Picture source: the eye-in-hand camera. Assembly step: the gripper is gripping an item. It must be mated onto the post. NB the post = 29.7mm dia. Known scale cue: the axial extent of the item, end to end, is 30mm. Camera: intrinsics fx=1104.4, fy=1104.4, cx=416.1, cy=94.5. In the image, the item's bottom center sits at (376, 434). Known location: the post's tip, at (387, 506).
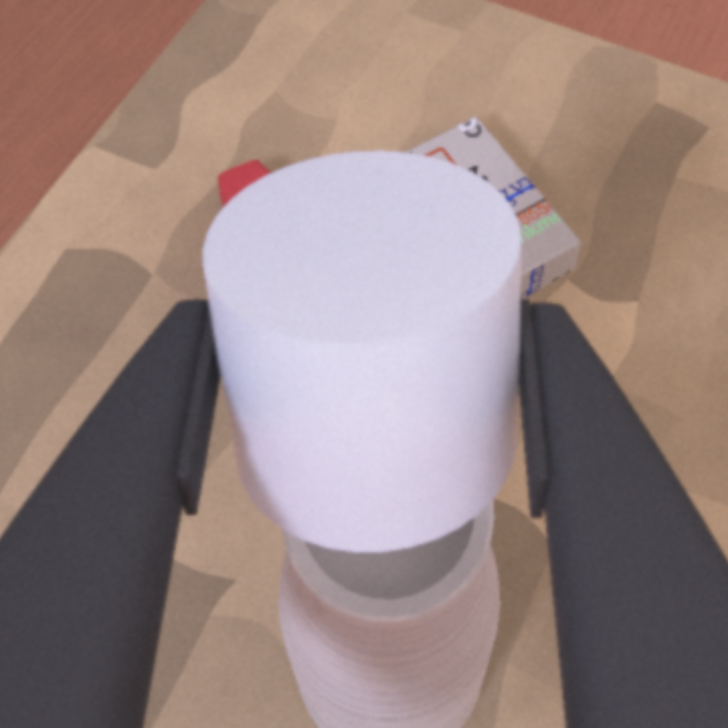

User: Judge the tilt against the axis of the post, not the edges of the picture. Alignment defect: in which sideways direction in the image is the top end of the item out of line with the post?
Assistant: Left
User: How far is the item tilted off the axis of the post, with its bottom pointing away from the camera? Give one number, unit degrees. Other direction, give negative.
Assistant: -22
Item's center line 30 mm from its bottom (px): (362, 235)
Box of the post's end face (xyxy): [285, 409, 489, 615]
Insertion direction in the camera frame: [-0.01, 0.63, 0.78]
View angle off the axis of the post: 19°
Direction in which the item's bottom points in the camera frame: [0.03, 0.87, 0.49]
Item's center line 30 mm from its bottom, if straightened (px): (372, 318)
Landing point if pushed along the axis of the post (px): (379, 501)
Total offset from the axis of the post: 0.001 m
